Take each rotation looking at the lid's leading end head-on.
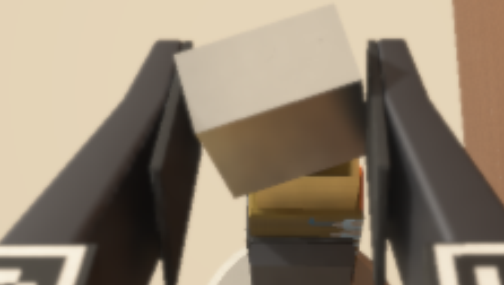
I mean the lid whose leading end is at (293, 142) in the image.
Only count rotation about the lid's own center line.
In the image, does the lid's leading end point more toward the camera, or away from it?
Away

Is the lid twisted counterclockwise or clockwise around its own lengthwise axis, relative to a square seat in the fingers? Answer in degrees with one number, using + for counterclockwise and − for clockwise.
-17

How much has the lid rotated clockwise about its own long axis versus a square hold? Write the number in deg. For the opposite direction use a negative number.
17
